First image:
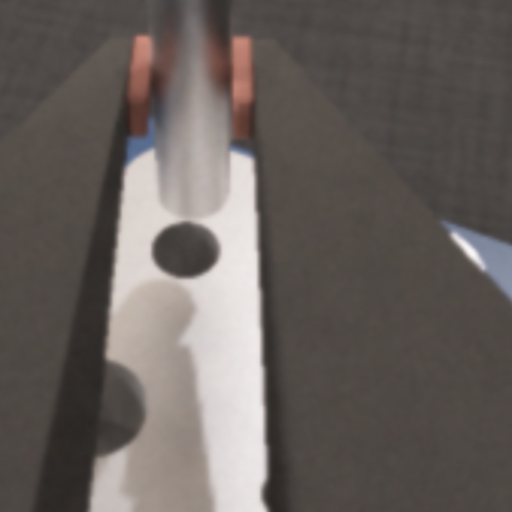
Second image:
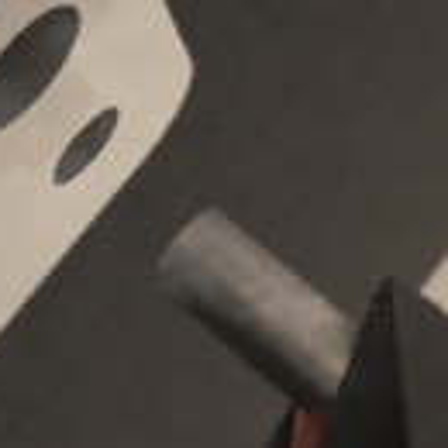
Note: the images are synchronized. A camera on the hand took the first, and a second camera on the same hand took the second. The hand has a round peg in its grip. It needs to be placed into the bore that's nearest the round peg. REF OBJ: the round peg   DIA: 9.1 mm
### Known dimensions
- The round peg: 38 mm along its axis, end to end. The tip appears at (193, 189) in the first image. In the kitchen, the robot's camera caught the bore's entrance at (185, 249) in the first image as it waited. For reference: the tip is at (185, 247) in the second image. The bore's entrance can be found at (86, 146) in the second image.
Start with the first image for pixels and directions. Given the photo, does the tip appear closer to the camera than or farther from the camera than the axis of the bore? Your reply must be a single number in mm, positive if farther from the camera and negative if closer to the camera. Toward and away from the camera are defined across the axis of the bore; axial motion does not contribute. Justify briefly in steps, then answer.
The first image: tip at (193, 189), bore at (185, 249)
The second image: tip at (185, 247), bore at (86, 146)
Let g be the gap along the axis, d the offset away from the first image's camera, and s the offset to the right in the first image
s ≈ 1.0 mm
In the first image it looks 7.3 mm out along the axis: 0.6 g + 0.8 d = 7.3
In the second image it looks 13.0 mm out along the axis: 0.95 g + 0.28 d + 0.12 s = 13.0
Solving: g = 14.0 mm, d = -1.3 mm
Final answer: -1.3

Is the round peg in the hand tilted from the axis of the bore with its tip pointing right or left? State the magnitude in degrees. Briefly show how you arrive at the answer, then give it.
Tip at (193, 189)
30 mm back along its center line: (191, 20)
If it were straight, that would be at (193, 11)
The difference has a component of 2.3 px left
At about 9.3 px/mm, that's 2.3 / 9.3 = 0.2 mm
Its tail end leans asin(0.2 / 30) = 0° that way
Final answer: 0 degrees

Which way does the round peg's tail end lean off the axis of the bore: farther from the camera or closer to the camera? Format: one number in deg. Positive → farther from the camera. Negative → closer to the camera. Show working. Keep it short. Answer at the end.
Tip at (193, 189)
30 mm back along its center line: (191, 20)
If it were straight, that would be at (193, 11)
The difference has a component of 9.1 px closer to the camera
At about 6.31 px/mm, that's 9.1 / 6.31 = 1.4 mm
Its tail end leans asin(1.4 / 30) = 3° that way, so its tip points farther from the camera
Final answer: -3
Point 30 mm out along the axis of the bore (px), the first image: (184, 91)
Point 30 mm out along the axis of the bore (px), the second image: (330, 346)
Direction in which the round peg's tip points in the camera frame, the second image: [-0.77, -0.62, 0.15]
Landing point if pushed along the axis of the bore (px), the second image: (74, 156)
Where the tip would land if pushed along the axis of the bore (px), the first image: (193, 257)

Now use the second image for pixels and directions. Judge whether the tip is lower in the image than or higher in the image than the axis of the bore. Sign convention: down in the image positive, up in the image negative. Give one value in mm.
1.4

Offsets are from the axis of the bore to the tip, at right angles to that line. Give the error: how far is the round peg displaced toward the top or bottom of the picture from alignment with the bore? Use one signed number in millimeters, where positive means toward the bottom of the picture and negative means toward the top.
+1.4 mm
